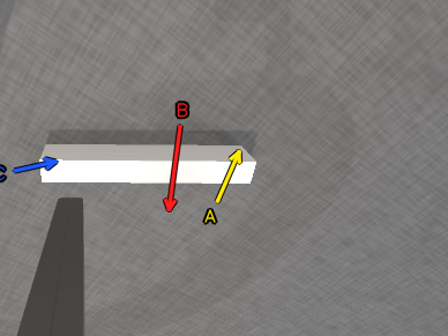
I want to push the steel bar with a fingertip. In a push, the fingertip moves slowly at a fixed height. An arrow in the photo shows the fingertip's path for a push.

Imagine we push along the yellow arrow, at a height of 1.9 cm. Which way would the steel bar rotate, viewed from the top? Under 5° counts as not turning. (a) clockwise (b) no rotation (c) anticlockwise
c
